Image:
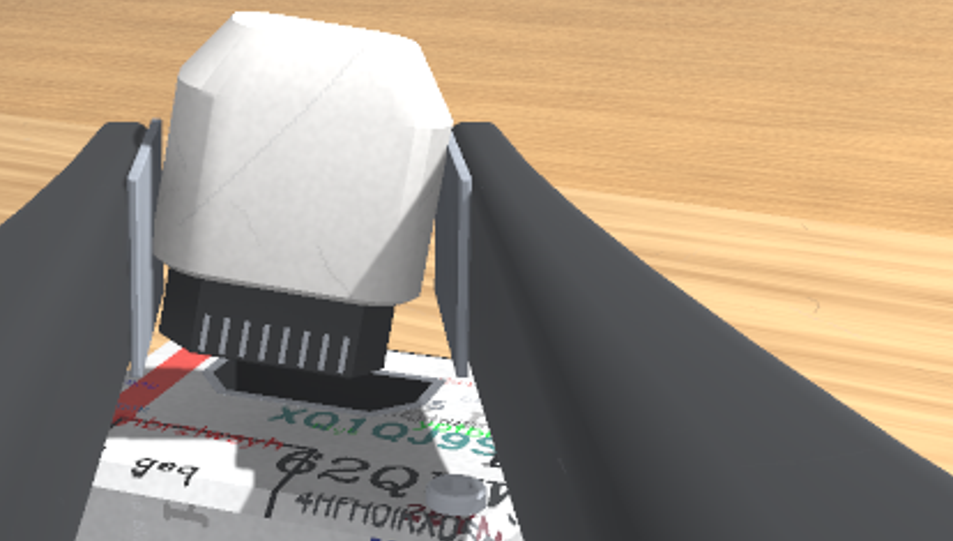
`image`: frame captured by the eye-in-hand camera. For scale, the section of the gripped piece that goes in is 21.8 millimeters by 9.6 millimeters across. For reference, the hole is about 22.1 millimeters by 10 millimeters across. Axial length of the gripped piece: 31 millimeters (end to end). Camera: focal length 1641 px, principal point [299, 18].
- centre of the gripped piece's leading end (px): [271, 348]
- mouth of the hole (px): [315, 383]
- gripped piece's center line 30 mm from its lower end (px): [324, 44]
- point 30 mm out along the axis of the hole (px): [315, 95]
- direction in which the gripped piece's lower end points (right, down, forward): [-0.17, 0.97, 0.15]
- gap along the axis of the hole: 7.3 mm
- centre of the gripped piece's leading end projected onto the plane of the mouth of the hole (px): [271, 420]
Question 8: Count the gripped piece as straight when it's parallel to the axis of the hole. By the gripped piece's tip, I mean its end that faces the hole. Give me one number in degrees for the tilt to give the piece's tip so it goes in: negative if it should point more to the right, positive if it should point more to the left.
-10°
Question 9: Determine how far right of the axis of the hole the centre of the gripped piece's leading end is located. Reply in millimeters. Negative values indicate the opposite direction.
-4.4
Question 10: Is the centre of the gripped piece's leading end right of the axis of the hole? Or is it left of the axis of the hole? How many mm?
left, 4.4 mm
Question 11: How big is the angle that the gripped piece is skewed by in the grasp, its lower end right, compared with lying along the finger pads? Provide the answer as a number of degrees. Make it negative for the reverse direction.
-10
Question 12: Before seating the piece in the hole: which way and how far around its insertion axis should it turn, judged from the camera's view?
clockwise 22°
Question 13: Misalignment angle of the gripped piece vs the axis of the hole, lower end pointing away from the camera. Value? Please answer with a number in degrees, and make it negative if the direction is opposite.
0
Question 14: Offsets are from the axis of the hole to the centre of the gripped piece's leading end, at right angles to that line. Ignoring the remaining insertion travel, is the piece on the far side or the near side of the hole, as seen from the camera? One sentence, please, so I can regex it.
It is on the near side.
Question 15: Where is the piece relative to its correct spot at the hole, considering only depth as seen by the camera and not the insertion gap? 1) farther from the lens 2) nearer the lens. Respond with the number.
2
